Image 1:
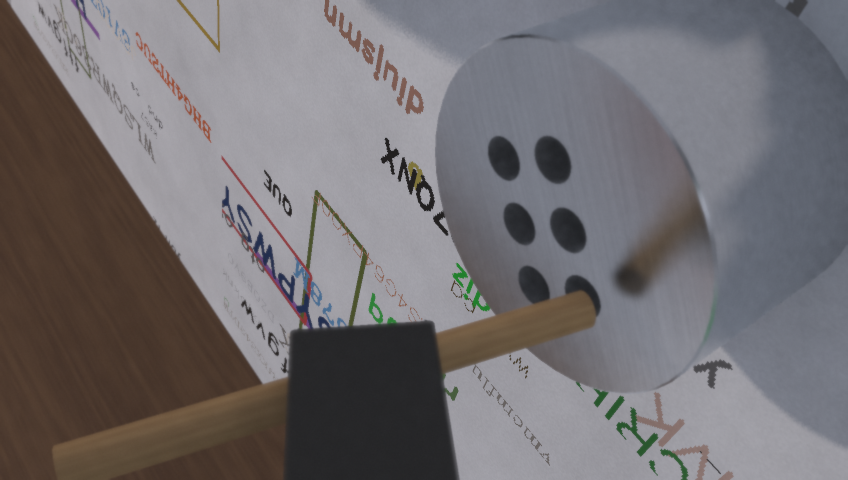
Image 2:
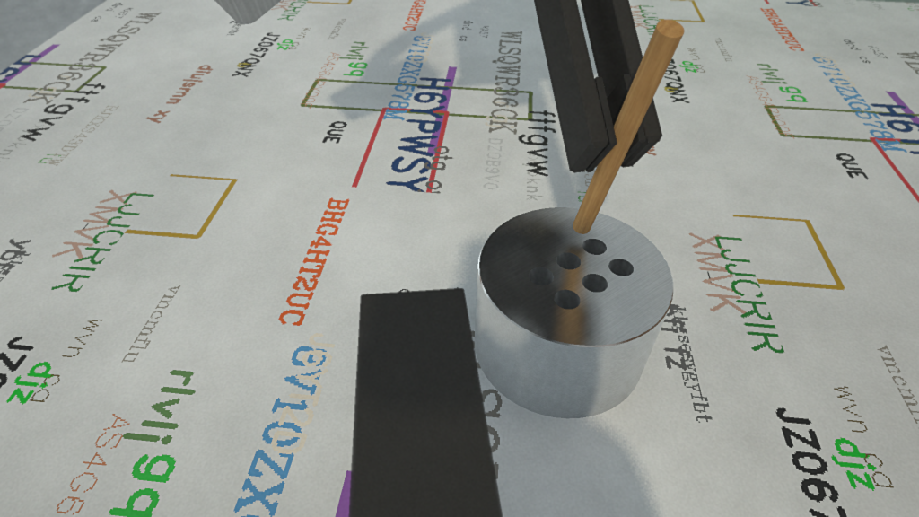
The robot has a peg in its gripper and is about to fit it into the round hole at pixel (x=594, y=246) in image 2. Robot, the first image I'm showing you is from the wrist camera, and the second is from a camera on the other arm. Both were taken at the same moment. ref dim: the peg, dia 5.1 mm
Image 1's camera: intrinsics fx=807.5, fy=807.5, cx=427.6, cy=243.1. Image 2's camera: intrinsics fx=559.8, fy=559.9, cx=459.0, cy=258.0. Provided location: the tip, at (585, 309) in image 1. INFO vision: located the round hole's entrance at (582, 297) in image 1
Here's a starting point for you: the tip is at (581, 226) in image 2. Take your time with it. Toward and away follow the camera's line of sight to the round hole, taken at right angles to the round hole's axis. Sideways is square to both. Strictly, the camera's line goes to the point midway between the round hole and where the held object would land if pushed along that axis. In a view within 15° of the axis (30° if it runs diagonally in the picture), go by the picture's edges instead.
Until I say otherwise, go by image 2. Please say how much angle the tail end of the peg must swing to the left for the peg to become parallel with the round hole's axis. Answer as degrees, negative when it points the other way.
7.3
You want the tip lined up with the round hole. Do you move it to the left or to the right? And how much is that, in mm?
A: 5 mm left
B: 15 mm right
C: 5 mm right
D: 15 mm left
C
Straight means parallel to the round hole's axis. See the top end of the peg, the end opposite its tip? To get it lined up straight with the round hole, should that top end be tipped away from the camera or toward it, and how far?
Away from the camera, 13.4 degrees.
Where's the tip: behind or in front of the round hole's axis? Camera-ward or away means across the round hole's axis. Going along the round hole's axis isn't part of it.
Behind
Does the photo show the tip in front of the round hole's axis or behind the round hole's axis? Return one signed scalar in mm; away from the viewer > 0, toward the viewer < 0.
2
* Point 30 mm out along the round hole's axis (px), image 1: (414, 396)
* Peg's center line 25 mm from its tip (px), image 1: (410, 362)
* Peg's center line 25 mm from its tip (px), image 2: (606, 170)
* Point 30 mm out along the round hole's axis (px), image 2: (616, 158)
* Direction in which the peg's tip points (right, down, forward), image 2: [-0.06, 0.50, 0.86]
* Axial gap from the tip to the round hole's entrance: 5 mm
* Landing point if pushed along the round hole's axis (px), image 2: (579, 238)
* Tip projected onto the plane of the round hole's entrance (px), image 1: (607, 295)
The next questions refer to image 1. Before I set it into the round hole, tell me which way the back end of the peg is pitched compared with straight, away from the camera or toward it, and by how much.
Away from the camera by 8.9°
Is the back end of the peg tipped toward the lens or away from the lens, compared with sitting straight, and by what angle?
Away from the lens, 8.9°
